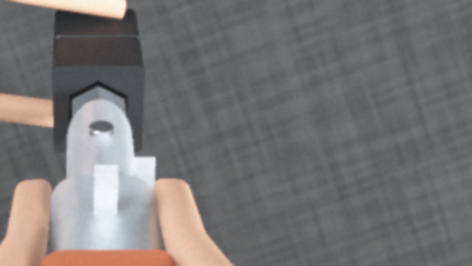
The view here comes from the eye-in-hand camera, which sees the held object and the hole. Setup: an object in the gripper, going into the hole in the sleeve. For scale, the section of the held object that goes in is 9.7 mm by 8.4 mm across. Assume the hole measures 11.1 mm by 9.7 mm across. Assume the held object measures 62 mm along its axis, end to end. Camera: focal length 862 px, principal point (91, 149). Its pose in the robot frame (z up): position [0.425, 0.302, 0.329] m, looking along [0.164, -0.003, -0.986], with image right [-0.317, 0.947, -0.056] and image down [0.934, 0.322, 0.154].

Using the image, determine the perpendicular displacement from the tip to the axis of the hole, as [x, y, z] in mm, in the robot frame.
[0.0, 0.0, 0.0]
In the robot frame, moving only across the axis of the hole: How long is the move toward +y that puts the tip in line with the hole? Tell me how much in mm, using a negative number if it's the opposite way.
0.0
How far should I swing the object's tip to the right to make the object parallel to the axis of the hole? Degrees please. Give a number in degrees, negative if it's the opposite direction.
0
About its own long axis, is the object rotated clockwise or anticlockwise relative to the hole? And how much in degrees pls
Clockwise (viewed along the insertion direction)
0°
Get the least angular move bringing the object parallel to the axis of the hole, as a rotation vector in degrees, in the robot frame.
[0, 0, 0]
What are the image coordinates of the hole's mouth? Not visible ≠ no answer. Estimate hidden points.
(98, 110)
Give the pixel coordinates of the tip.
(98, 111)
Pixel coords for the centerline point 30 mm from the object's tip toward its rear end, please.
(103, 221)
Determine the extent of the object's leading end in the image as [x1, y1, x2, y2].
[73, 87, 122, 133]
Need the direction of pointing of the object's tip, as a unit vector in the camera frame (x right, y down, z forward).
[-0.02, -0.53, 0.85]
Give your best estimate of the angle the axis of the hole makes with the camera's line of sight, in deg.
29°
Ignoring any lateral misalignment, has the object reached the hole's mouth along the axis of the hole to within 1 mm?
Yes
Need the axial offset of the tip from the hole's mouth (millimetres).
0.2 mm
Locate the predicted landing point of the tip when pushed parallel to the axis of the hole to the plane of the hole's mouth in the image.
(98, 110)
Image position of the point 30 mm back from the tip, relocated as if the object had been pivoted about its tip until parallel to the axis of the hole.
(103, 221)
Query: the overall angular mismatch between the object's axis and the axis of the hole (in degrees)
0°
